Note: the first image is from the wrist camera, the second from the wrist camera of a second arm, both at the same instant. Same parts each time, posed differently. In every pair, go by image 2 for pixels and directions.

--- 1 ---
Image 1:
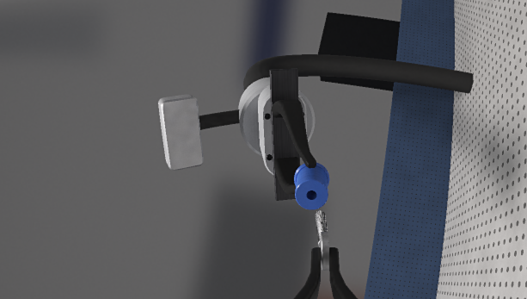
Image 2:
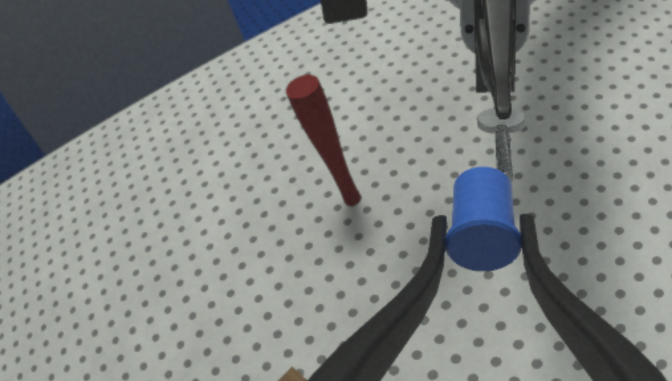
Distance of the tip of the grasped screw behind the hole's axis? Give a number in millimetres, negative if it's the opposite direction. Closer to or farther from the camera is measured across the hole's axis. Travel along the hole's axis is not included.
+4.3
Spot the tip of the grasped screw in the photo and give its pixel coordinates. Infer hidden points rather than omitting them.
(505, 179)

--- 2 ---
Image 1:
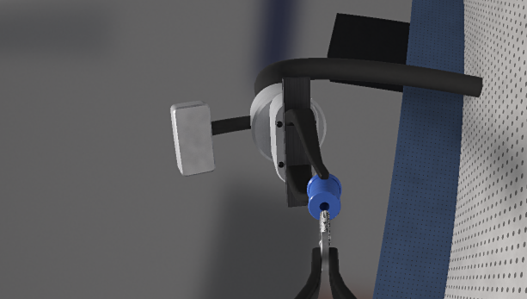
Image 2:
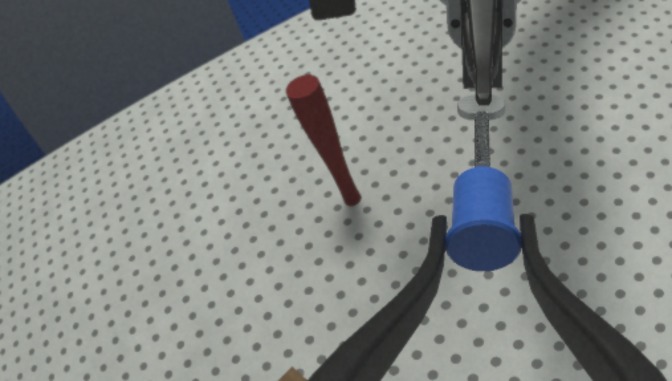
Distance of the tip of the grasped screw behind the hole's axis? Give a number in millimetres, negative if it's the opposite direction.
0.0
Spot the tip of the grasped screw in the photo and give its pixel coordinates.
(482, 168)

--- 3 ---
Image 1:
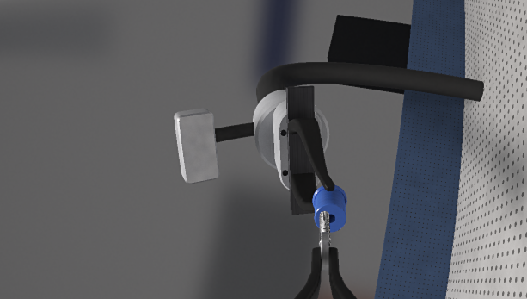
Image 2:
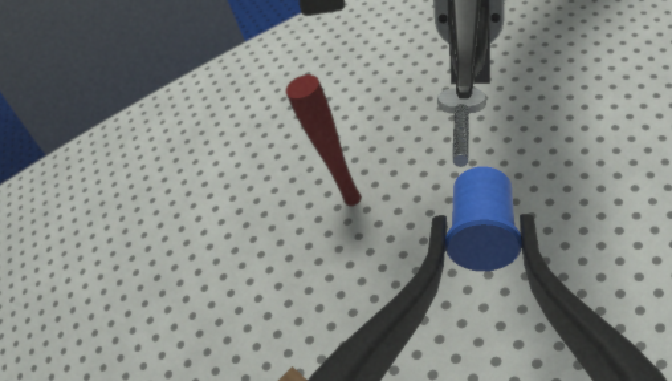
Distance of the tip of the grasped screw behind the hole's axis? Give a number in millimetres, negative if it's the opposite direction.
-3.0
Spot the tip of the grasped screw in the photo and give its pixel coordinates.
(460, 161)

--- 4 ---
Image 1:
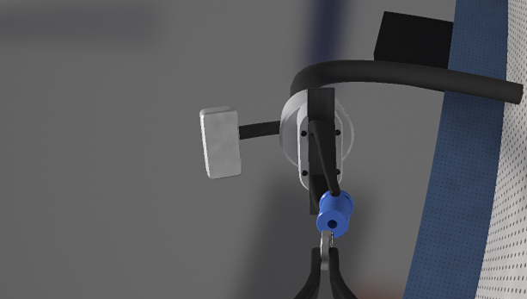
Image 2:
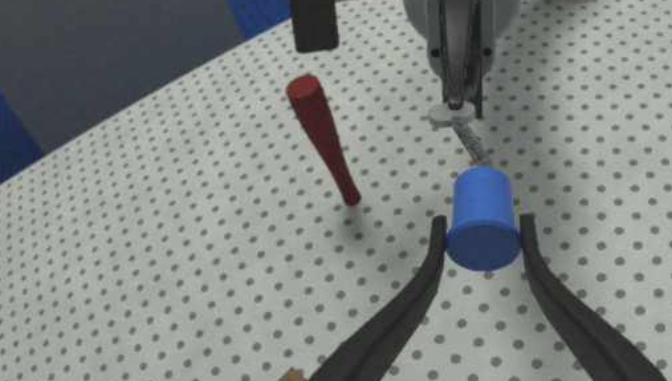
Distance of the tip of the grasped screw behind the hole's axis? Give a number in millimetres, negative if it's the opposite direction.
-0.8
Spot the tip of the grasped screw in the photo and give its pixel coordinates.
(486, 165)
